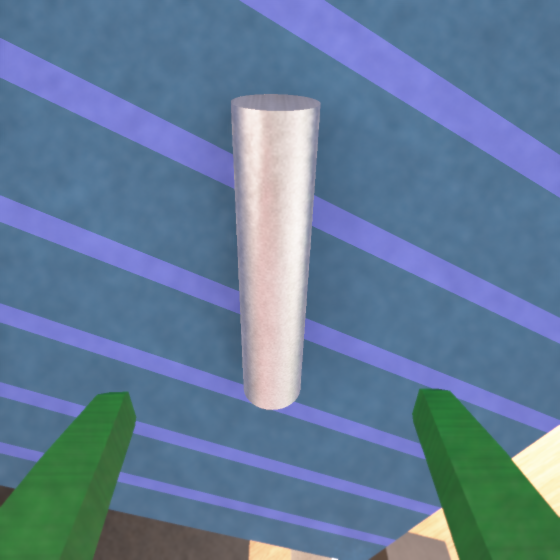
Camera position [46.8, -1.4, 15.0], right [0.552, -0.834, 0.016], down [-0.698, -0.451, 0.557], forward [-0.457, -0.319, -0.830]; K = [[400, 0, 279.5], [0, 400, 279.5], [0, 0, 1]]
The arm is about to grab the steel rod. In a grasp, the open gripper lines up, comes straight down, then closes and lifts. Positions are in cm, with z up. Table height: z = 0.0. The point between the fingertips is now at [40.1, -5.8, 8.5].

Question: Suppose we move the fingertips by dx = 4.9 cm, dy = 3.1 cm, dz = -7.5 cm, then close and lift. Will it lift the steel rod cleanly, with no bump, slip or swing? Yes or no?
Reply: No

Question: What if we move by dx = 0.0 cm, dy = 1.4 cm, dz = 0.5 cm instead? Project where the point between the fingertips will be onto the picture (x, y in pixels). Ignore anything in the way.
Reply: [223, 399]

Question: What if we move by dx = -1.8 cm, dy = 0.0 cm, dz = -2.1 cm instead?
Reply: [242, 380]

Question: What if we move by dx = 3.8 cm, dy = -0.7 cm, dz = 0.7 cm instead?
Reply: [410, 334]

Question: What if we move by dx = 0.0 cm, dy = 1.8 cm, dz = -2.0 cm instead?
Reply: [219, 320]

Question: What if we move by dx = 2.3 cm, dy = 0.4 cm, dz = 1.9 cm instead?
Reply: [327, 409]

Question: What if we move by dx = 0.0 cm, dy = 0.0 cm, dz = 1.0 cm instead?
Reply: [274, 438]

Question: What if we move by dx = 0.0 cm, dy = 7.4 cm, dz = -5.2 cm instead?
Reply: [64, 172]

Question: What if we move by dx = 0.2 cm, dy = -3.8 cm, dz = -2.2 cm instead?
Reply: [377, 387]
